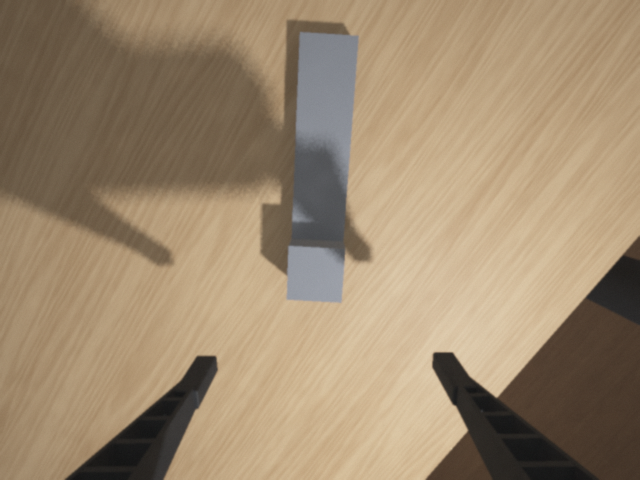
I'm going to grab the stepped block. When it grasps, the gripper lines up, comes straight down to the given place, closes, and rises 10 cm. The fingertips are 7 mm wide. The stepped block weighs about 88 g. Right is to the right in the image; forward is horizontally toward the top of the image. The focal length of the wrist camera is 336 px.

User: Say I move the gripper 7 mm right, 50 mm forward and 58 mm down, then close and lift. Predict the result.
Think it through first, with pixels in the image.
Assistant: Open fingertips: (249, 241) and (418, 238)
Their height above the table: 11 mm
Way in: clear.
The fingers overlap it by 24 mm from their tips.
Width at the pads: 32 mm
Once gripped, the pads press on it head-on.
Weight: about 88 g
Center of mass: (320, 193), 30 mm horizontally from the middle of where it's gripped
The pads can hold that.
Answer: It's held firmly, and lifts cleanly.
